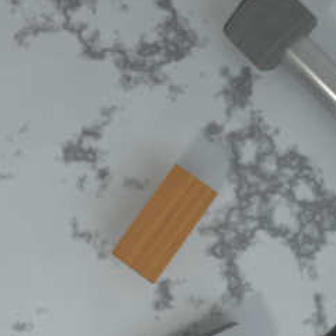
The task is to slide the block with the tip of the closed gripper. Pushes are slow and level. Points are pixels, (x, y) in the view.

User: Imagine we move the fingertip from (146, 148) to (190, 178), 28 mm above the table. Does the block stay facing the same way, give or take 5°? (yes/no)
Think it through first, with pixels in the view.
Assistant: In the view, it goes mostly right.
The center of mass is at (163, 225).
The push's line passes above the center of mass.
Pushing right, above the center of mass, turns it clockwise.
Answer: no
